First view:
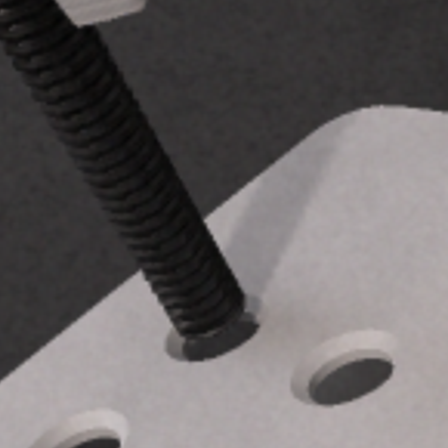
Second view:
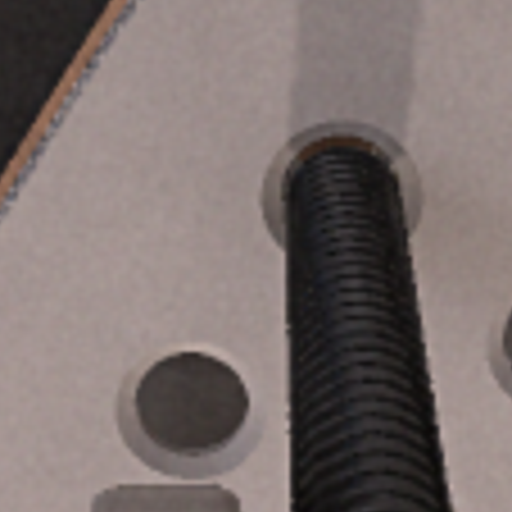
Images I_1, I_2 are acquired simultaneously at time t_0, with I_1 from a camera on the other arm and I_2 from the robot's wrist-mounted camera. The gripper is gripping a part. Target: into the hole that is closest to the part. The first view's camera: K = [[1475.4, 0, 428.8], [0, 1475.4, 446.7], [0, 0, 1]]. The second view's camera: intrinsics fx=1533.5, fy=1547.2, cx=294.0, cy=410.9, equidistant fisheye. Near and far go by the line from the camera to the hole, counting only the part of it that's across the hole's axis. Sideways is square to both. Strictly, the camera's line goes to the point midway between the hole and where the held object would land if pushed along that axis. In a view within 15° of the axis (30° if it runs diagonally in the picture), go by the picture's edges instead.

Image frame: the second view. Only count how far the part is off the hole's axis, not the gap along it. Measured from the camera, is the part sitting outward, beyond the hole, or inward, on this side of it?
Inward

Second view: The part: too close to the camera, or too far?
Too close

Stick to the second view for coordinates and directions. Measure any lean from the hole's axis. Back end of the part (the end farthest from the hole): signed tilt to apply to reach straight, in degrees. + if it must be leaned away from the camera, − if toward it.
-8°
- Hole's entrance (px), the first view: (215, 327)
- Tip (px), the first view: (212, 314)
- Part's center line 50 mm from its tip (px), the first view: (48, 35)
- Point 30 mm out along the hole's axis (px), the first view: (132, 156)
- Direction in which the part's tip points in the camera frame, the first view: [0.31, 0.65, 0.70]
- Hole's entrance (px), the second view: (342, 198)
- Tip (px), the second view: (342, 196)
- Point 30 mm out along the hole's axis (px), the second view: (356, 311)
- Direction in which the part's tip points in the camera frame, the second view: [-0.01, -0.56, 0.83]
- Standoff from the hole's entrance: 1.8 mm
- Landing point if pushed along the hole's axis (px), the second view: (341, 190)
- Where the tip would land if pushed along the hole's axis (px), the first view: (216, 324)

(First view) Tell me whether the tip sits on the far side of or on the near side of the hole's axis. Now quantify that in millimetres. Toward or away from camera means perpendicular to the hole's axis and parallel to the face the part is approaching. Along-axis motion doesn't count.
Far side, 0.8 mm

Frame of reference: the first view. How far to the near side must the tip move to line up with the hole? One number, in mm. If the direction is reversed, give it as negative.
0.8

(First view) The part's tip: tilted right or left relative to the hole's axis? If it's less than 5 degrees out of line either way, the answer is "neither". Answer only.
neither
